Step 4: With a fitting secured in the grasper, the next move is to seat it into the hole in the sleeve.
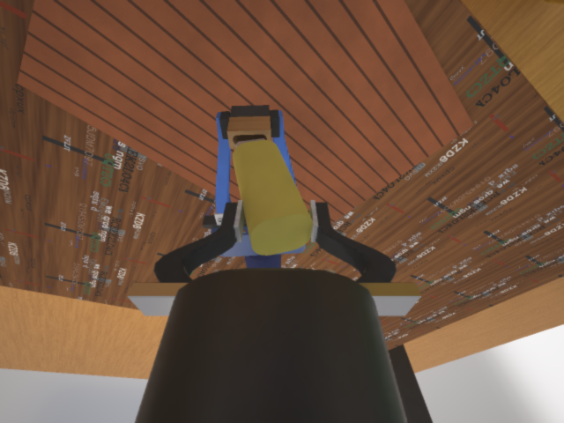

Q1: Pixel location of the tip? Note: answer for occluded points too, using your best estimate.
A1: (251, 143)

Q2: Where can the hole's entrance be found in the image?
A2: (249, 139)

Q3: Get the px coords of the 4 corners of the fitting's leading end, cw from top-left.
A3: (236, 141), (264, 138), (265, 144), (237, 147)

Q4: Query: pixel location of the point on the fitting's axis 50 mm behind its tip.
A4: (265, 187)

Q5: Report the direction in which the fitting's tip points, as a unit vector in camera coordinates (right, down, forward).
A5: [-0.25, -0.69, 0.68]

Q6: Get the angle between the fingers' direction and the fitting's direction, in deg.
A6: 15 deg

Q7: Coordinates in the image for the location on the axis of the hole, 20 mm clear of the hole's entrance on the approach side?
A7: (249, 155)

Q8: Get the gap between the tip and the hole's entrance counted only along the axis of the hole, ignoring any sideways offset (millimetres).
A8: 5.2 mm

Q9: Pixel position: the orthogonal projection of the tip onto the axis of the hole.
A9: (249, 143)

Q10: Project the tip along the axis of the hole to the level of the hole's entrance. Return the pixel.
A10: (251, 139)

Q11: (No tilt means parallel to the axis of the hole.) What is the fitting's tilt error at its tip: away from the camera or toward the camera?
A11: The tip is off by 2° away from the camera.

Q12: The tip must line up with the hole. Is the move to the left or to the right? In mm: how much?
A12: left, 0.9 mm

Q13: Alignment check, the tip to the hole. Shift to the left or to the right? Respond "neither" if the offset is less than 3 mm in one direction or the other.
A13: neither

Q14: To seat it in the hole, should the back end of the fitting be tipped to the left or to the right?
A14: left

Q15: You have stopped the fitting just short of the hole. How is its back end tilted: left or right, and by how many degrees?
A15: Right, 11°
